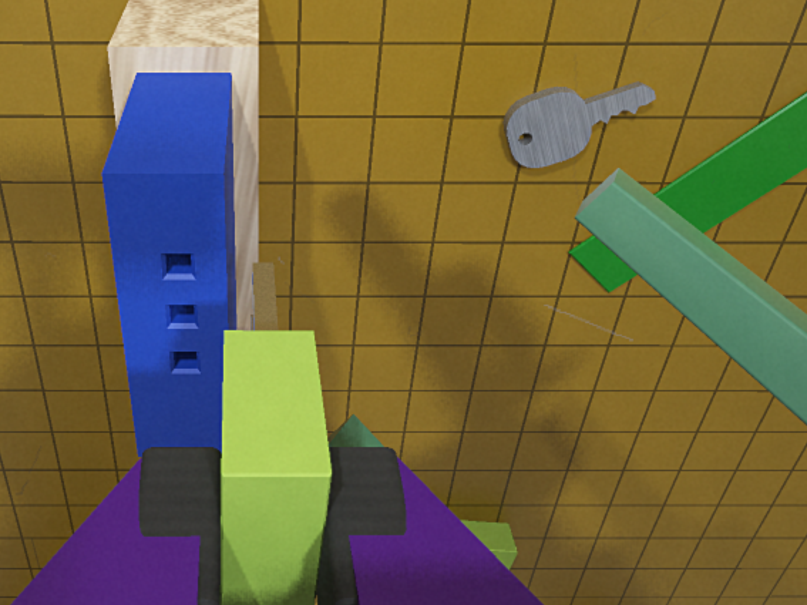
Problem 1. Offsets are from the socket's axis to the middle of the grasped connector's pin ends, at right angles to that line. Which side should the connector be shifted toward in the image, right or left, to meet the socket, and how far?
Left, 15 mm

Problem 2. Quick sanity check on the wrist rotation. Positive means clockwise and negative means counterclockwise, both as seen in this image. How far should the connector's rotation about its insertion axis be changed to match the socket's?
-1.9°

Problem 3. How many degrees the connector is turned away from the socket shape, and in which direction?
1.9° clockwise

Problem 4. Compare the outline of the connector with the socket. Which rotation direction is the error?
Clockwise

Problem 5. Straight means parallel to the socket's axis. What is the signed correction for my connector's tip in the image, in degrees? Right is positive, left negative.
1.5°

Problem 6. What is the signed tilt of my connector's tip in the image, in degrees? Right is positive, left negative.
-1.5°

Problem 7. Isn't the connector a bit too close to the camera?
Yes

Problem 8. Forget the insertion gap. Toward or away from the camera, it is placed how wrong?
Too much toward the camera

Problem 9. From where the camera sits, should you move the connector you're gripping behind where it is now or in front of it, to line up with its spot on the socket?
Behind
